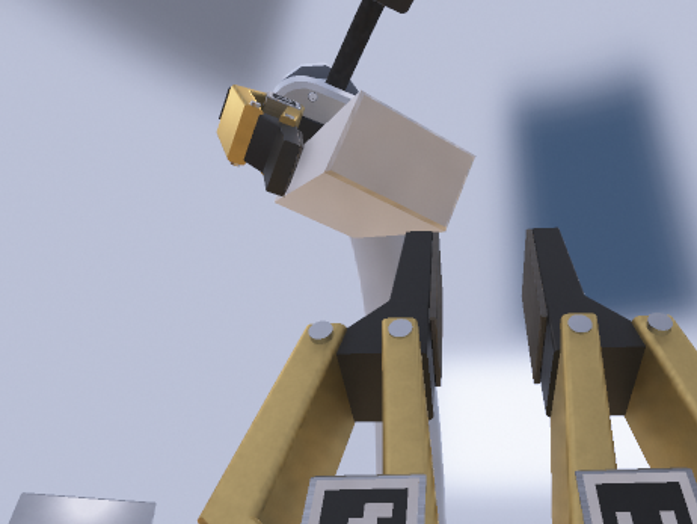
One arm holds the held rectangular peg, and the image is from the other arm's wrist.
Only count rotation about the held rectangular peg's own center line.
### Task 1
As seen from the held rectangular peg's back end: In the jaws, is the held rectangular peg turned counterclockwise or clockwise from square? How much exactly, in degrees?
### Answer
Counterclockwise, 7 deg

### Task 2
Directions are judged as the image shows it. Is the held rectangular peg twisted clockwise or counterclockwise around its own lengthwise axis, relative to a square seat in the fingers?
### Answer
Clockwise
